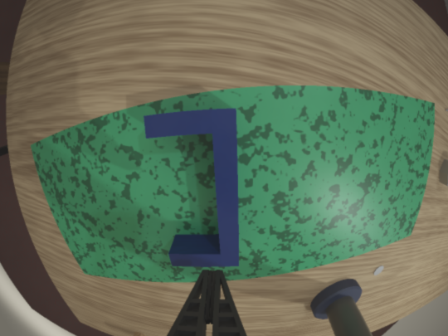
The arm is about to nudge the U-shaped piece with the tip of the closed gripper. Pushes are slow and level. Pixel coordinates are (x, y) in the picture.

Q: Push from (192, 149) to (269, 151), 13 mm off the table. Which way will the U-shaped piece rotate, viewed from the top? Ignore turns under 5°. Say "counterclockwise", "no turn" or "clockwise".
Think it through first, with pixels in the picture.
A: In the picture, it goes mostly right.
The center of mass is at (211, 194).
The push's line passes above the center of mass.
Pushing right, above the center of mass, turns it clockwise.
Answer: clockwise
